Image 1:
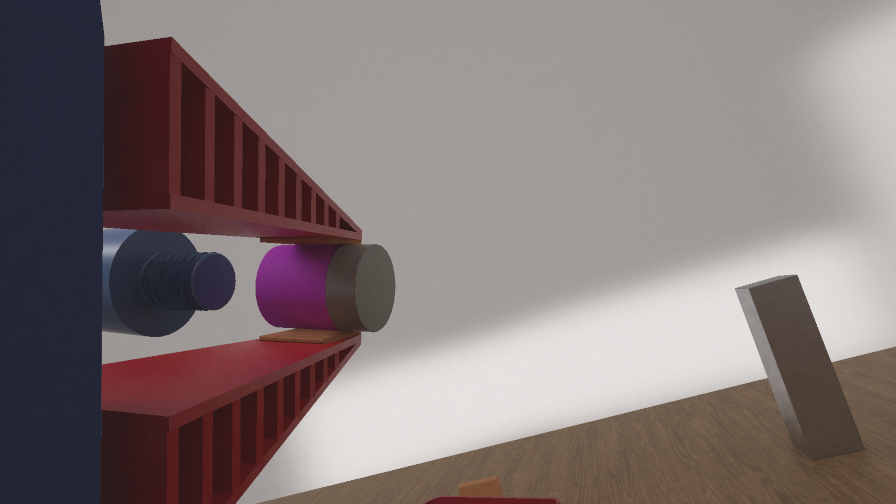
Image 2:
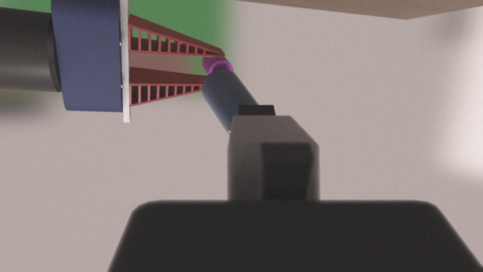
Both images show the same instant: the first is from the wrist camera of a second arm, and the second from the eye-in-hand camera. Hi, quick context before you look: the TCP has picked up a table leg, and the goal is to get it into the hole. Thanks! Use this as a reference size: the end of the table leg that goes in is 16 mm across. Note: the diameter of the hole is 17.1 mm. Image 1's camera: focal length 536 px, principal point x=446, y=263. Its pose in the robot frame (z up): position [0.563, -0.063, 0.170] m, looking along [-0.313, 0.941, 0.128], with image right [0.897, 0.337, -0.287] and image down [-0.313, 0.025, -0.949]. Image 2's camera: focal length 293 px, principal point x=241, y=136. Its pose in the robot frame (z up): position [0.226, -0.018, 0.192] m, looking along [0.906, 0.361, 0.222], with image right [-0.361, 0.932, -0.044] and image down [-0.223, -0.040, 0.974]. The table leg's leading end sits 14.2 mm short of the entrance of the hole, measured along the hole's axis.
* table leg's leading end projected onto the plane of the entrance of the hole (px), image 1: x=260, y=282
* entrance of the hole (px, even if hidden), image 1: x=282, y=286
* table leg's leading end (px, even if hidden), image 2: x=215, y=79
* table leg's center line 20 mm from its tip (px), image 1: x=159, y=280
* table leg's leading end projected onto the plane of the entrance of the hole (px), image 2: x=211, y=73
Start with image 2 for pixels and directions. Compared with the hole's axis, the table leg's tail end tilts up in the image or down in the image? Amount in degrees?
0°
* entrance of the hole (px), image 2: x=221, y=72
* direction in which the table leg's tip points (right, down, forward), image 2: [-0.33, -0.51, 0.79]
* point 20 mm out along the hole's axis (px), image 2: x=228, y=81
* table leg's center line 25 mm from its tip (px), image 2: x=223, y=91
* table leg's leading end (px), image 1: x=216, y=281
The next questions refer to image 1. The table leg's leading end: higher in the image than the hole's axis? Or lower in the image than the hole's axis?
higher
